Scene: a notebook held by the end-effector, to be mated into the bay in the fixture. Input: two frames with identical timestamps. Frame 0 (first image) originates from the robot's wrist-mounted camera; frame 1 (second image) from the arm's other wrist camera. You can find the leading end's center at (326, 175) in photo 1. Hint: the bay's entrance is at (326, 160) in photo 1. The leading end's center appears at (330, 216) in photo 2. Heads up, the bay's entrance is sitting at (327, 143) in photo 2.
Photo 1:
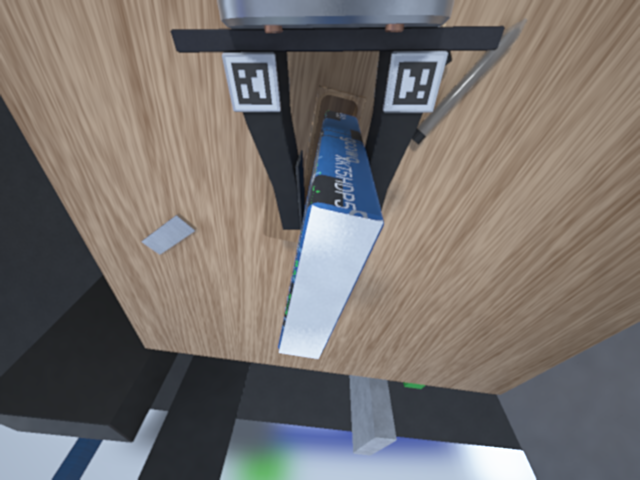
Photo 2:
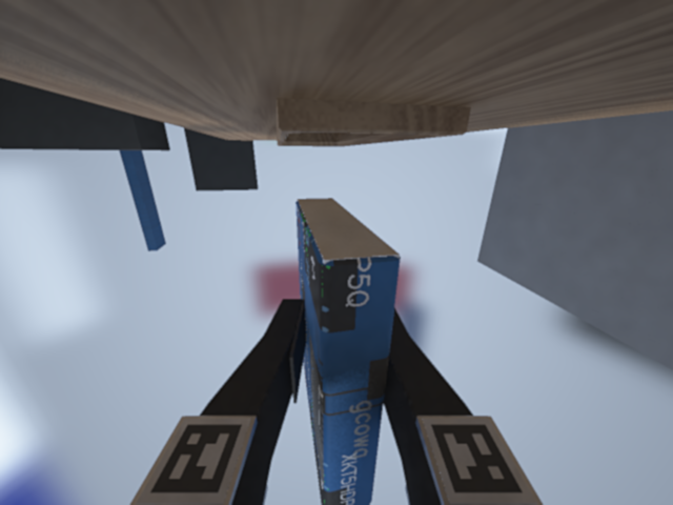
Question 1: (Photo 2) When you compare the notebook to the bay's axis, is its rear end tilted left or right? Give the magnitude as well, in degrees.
1 degree left
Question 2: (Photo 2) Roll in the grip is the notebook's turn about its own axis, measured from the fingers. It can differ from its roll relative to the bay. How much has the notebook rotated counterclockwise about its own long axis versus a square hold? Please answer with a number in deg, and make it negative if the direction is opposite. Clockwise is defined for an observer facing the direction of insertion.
-13
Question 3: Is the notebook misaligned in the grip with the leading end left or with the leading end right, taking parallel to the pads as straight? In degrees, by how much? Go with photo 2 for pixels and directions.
1 degree right
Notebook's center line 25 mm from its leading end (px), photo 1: (325, 193)
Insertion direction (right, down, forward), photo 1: [0.05, -0.63, 0.77]
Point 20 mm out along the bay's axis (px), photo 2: (328, 203)
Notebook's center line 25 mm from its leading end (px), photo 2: (329, 276)
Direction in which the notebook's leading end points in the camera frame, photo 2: [0.01, -0.93, -0.37]
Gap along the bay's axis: 2.52 cm
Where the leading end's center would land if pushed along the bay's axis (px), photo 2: (329, 143)
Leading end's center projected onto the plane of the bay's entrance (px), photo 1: (327, 162)
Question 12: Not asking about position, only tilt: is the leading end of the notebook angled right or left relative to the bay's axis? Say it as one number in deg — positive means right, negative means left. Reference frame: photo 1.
0
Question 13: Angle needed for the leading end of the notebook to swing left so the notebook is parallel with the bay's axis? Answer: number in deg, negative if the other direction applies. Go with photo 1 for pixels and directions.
0
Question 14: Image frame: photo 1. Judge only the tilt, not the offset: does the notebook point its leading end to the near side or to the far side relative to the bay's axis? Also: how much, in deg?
0 degrees
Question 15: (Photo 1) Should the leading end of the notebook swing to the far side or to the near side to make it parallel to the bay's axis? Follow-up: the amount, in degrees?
0 degrees
